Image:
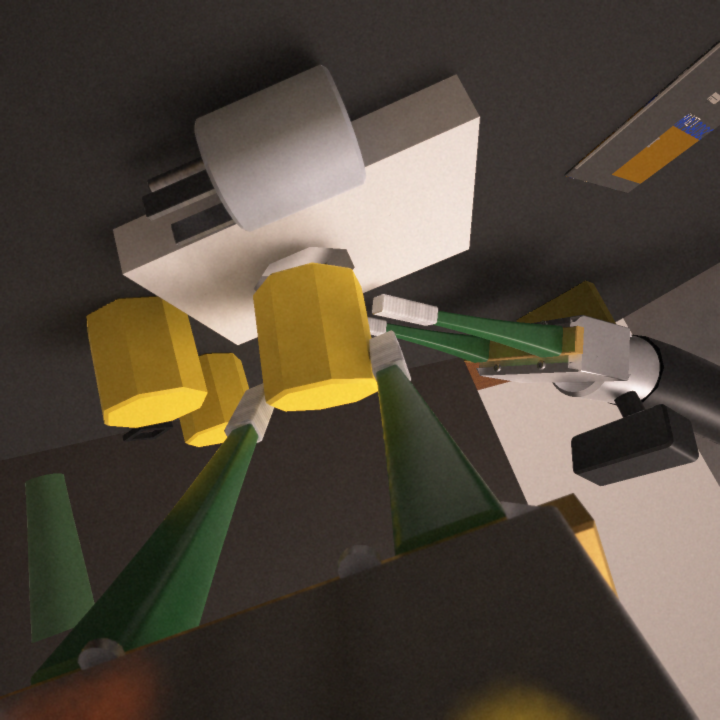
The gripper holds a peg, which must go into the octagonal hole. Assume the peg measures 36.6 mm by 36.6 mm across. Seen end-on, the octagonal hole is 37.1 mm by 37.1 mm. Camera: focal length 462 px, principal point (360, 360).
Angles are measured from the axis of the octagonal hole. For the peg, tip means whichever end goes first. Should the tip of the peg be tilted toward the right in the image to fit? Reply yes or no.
no

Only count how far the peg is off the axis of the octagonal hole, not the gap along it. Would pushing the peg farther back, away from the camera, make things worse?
No

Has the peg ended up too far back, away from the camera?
No
